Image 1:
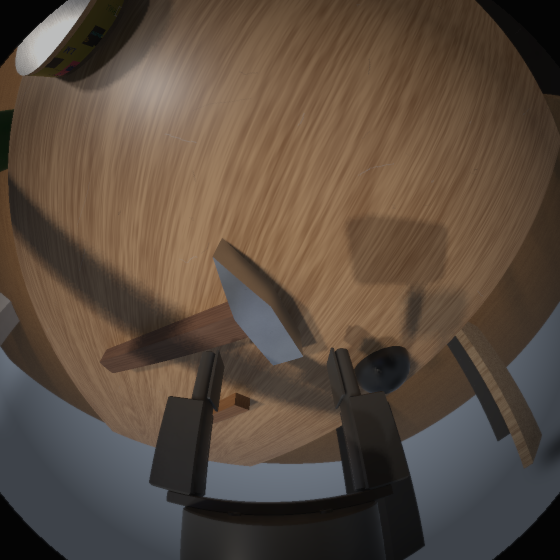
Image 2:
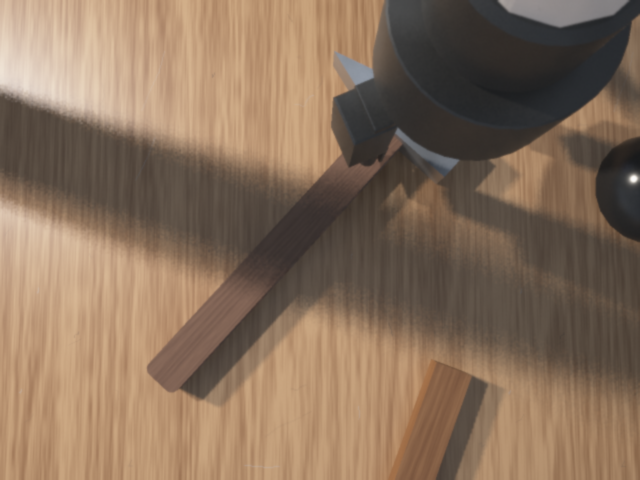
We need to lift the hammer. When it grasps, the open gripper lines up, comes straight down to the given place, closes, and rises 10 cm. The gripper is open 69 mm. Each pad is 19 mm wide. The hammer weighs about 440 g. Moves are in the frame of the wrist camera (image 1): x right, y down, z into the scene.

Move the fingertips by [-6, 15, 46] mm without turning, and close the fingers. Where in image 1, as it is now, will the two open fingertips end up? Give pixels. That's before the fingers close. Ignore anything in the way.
[229, 355] and [309, 354]

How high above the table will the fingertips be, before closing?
10 mm

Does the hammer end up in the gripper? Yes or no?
No

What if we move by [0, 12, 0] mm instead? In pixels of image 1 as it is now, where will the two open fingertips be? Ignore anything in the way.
[223, 374] and [327, 372]

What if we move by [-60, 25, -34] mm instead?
[124, 401] and [226, 418]

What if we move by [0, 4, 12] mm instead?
[226, 358] and [324, 355]

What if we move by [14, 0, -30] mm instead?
[233, 379] and [364, 372]

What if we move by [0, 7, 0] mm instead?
[222, 368] and [327, 365]

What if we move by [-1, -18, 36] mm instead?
[231, 321] and [318, 319]

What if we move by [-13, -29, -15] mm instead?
[192, 318] and [313, 317]

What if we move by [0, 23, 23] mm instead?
[231, 374] and [320, 372]
